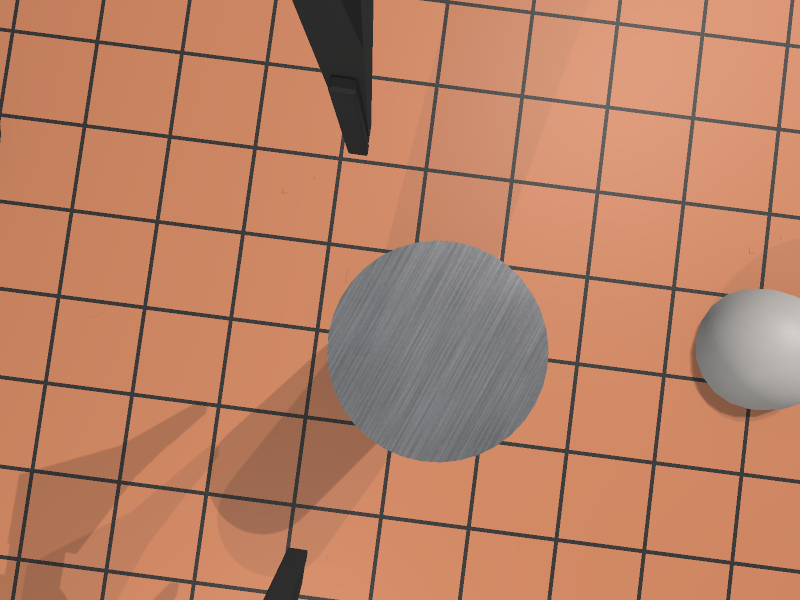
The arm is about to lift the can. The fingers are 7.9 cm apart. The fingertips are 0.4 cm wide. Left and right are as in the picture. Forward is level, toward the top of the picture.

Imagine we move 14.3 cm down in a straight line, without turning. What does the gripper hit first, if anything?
The can
